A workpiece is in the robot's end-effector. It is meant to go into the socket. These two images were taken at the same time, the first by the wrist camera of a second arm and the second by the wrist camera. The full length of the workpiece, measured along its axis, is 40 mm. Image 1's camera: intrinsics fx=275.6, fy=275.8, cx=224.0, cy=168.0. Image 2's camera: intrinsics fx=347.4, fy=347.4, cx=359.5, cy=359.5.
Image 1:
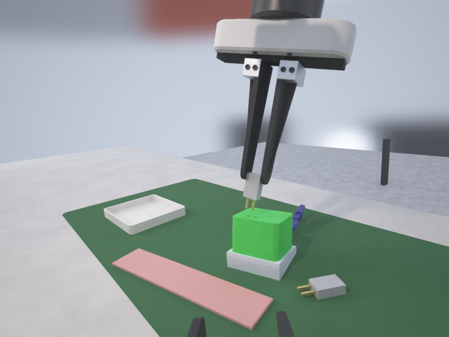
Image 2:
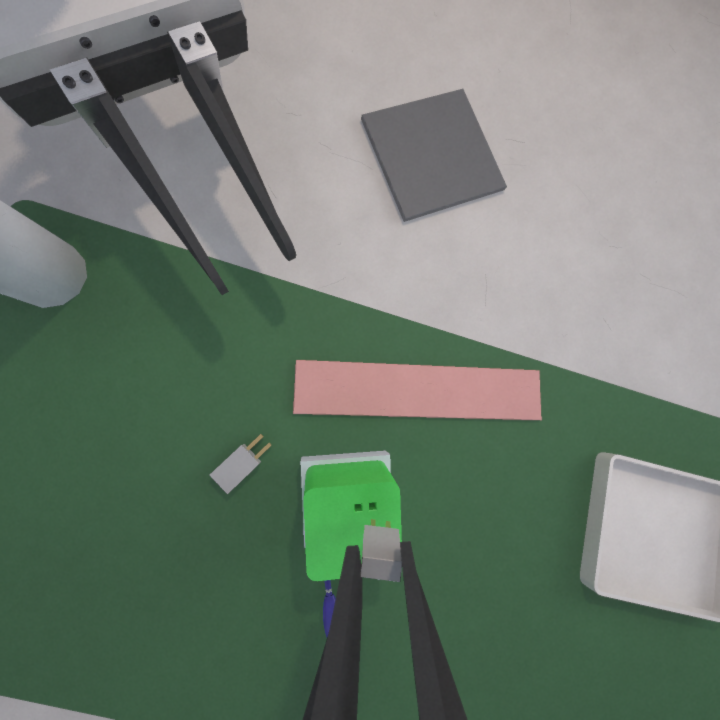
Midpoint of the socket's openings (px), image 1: [252, 216]
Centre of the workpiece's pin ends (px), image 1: [249, 209]
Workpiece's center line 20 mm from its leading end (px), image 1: [252, 191]
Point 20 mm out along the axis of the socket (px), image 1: [252, 197]
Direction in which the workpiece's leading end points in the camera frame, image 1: [-0.16, 0.97, 0.18]
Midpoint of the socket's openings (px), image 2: [365, 507]
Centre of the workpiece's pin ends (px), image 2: [380, 522]
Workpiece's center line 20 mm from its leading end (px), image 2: [380, 543]
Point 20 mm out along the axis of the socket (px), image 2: [371, 525]
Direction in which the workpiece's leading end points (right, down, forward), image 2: [0.05, -0.03, 1.00]
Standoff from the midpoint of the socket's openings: 5.5 mm
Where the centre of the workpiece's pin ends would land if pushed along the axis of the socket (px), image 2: [378, 517]
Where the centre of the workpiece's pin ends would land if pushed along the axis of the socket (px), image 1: [249, 214]

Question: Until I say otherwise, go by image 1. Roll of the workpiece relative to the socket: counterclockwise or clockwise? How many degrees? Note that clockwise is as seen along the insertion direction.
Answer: 8° clockwise

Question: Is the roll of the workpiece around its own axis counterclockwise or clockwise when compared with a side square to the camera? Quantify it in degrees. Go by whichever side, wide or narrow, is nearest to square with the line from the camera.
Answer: Unclear from this view: probably between 73° clockwise and 24° clockwise. A closer look or another angle would help.

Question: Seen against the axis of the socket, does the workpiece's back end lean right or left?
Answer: Right

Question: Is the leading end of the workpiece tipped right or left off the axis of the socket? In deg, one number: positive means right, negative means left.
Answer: -9

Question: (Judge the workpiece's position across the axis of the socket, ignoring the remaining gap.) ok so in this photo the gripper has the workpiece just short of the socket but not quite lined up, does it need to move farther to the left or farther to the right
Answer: farther to the right

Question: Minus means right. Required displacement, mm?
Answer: -3.7 mm

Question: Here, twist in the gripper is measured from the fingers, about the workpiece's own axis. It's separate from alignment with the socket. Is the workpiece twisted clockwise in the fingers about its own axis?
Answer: Yes

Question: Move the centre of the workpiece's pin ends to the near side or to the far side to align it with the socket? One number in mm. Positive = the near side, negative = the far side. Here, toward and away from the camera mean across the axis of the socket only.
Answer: 8.8

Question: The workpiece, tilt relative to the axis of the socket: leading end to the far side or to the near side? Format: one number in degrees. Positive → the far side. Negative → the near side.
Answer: 4

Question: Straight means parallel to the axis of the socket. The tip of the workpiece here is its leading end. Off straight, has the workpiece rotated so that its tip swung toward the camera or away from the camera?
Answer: Away from the camera
